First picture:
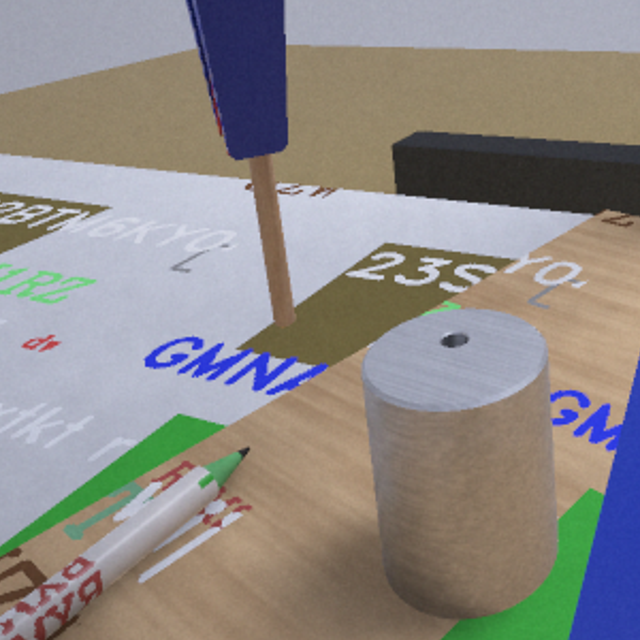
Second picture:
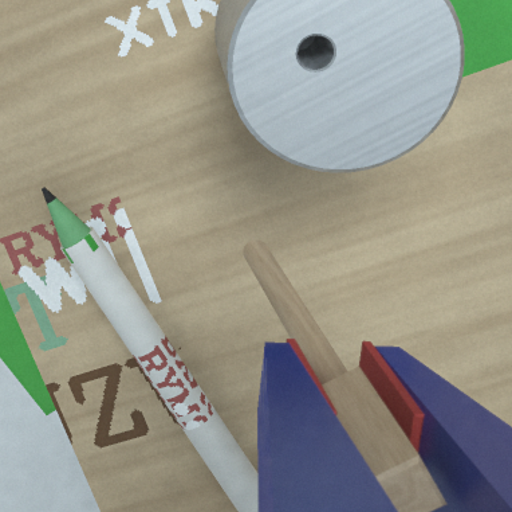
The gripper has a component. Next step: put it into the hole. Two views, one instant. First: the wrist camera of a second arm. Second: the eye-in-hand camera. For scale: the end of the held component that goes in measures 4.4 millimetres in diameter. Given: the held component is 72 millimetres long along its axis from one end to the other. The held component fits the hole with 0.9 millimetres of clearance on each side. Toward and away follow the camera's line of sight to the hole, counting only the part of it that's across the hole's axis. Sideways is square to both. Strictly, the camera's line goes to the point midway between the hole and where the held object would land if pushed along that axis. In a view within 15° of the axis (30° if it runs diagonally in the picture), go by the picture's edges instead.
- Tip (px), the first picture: (285, 321)
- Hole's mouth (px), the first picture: (454, 339)
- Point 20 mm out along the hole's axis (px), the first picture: (447, 256)
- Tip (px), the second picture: (254, 250)
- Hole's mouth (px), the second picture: (316, 52)
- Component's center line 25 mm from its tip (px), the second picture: (292, 311)
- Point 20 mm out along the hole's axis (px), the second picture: (334, 72)
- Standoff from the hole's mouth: 10.6 mm
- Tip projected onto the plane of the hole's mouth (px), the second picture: (250, 231)
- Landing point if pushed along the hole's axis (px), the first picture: (291, 366)

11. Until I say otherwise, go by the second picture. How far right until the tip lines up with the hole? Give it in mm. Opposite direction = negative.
23.7

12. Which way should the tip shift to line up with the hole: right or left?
Right

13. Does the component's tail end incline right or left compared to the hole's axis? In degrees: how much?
6° right

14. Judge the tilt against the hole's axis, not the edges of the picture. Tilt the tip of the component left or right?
Right

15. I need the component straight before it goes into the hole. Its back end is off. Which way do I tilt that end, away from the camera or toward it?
Toward the camera.

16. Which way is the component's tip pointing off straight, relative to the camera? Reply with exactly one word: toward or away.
toward

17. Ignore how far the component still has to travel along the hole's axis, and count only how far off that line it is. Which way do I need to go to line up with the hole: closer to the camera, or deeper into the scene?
Closer to the camera.

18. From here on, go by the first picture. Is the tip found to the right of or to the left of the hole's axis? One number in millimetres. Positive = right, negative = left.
-35.2

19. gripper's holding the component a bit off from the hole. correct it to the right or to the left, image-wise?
to the right
